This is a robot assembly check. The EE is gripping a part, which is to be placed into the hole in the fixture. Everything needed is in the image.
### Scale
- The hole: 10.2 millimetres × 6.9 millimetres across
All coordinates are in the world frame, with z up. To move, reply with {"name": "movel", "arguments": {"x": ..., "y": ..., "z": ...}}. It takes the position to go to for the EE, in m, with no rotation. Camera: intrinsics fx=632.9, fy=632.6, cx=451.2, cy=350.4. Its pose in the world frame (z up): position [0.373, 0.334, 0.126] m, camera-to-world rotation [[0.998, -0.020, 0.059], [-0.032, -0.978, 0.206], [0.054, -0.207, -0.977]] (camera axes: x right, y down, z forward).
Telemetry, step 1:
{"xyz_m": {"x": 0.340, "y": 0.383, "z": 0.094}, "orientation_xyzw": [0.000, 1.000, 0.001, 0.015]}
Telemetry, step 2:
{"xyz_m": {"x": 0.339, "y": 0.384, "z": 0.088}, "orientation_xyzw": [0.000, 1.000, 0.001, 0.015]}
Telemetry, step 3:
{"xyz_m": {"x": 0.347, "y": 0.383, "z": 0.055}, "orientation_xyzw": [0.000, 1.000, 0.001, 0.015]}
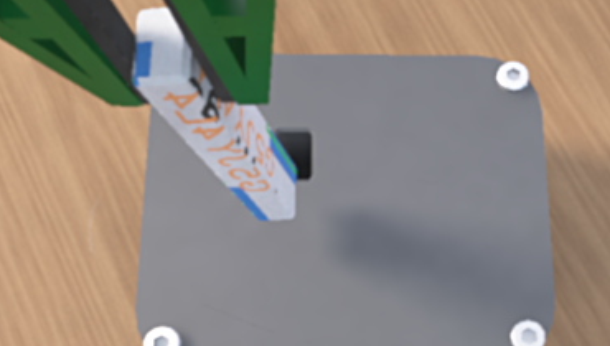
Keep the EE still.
{"name": "movel", "arguments": {"x": 0.347, "y": 0.383, "z": 0.055}}
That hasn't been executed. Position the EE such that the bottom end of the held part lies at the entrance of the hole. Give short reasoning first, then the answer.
Now at {"x": 0.347, "y": 0.383, "z": 0.055}
Move by {"x": 0.001, "y": 0.012, "z": -0.009}
x: 0.347 + 0.001 = 0.348
y: 0.383 + 0.012 = 0.395
z: 0.055 - 0.009 = 0.046
So: {"name": "movel", "arguments": {"x": 0.348, "y": 0.395, "z": 0.046}}
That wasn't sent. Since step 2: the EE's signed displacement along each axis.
{"x": 0.008, "y": -0.001, "z": -0.033}
